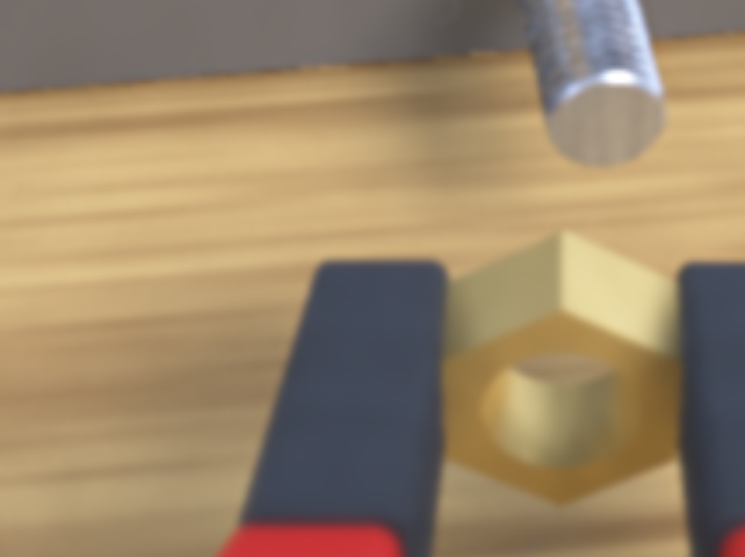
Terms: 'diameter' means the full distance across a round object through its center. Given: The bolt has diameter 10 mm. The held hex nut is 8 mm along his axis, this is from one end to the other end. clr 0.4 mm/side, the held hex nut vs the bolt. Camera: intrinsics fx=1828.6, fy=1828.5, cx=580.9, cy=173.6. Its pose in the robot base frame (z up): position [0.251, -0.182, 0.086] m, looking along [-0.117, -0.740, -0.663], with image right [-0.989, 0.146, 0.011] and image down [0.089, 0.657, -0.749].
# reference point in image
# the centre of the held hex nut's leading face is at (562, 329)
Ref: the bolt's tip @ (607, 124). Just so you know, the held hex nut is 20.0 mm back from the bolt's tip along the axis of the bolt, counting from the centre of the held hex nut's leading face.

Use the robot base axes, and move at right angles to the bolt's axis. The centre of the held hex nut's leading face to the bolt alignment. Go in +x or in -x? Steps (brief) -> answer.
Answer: Move right ≈ 6.7 mm, along [-0.99, 0.00, 0.17]
Move away from the camera ≈ -0.8 mm, along [-0.17, 0.00, -0.99]
x: 6.7 × -0.99 + -0.8 × -0.17 = -6.5 mm
Answer: -x
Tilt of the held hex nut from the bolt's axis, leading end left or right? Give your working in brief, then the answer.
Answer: Leading end at (562, 329)
10 mm back along its center line: (561, 427)
If it were straight, that would be at (582, 435)
The difference has a component of 18.5 px left
At about 14.81 px/mm, that's 18.5 / 14.81 = 1.2 mm
Its back end leans asin(1.2 / 10) = 7° that way, so its leading end points right
Answer: right
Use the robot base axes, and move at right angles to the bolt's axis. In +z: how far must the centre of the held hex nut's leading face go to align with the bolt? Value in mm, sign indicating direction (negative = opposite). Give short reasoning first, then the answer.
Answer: Move right ≈ 6.7 mm, along [-0.99, 0.00, 0.17]
Move away from the camera ≈ -0.8 mm, along [-0.17, 0.00, -0.99]
z: 6.7 × 0.17 + -0.8 × -0.99 = 1.9 mm
Answer: 1.9
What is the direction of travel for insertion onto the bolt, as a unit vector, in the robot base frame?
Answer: [0.00, -1.00, 0.00]
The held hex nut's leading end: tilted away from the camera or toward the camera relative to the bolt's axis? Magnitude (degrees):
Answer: 6 degrees away
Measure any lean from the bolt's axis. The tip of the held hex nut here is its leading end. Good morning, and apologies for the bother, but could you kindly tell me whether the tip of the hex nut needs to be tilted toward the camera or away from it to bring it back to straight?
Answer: Toward
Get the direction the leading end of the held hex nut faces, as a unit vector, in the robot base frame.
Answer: [-0.14, -0.99, -0.09]
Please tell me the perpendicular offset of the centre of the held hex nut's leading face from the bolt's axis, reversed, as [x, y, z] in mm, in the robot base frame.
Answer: [-6.4, 0.0, 1.9]
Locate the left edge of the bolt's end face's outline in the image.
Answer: (549, 137)
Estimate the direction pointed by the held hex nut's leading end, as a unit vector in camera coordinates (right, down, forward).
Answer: [0.00, -0.60, 0.80]
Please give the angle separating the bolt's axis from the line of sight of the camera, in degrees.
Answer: 41
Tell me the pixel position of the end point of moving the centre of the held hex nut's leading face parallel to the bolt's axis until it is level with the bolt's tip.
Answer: (527, 149)
